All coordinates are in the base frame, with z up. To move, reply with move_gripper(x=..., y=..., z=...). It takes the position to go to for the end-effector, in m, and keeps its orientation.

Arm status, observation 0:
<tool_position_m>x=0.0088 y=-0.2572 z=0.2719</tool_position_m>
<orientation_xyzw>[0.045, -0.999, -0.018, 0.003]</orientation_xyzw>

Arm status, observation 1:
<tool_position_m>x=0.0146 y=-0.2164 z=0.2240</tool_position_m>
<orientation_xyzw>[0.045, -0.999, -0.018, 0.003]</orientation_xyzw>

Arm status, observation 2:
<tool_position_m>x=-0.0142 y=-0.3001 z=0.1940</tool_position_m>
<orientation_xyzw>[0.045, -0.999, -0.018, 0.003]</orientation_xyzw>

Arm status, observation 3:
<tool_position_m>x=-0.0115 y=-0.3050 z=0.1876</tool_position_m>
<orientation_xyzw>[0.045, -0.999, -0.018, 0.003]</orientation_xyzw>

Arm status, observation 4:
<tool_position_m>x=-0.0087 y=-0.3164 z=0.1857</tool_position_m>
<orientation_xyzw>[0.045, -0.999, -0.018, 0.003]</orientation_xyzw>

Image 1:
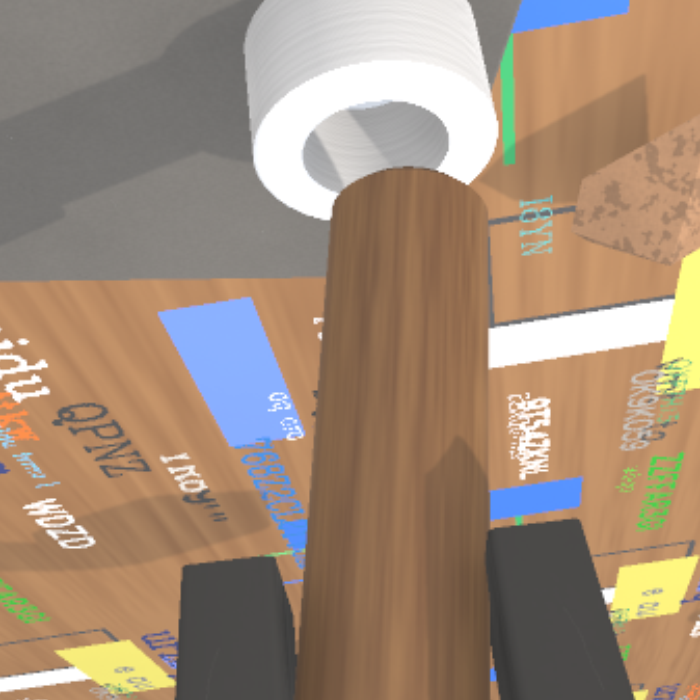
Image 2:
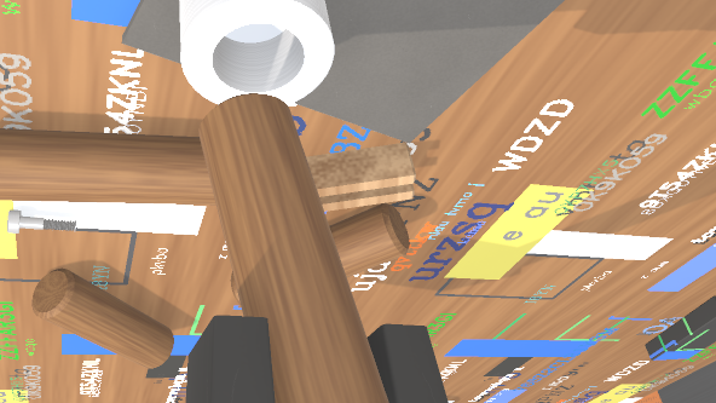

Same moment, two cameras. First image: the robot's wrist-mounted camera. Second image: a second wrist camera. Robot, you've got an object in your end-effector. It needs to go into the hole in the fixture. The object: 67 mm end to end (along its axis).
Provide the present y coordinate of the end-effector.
-0.3164 m
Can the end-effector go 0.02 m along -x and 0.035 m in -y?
move_gripper(x=-0.0287, y=-0.3514, z=0.1857)
